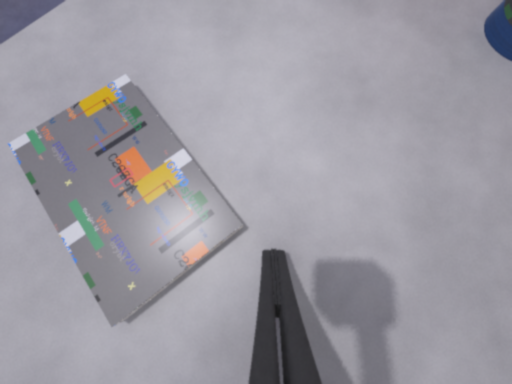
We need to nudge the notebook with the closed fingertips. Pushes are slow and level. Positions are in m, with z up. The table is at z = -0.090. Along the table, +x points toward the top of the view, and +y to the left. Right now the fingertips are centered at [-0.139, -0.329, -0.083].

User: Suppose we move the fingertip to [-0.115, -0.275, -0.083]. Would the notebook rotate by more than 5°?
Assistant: No

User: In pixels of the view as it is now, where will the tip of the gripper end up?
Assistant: [180, 212]

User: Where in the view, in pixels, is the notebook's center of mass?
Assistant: [124, 184]

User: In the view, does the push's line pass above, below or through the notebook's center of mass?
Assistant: Through it

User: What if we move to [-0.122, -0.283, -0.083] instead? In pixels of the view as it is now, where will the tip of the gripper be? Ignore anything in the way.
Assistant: [192, 223]
